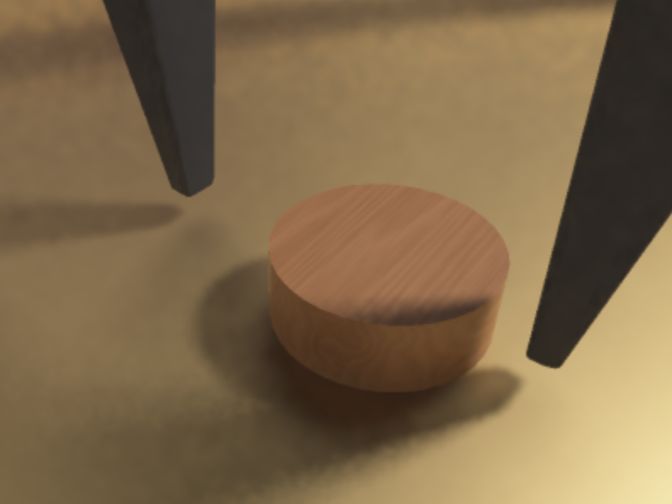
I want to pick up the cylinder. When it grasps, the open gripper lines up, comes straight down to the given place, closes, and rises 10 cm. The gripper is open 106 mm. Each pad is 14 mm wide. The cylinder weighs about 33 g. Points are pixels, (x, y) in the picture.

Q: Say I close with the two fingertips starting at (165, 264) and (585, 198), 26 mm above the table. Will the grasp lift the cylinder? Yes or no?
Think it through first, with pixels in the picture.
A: Way in: clear.
Between the pads: nothing. They close 5 mm short of it.
Answer: No
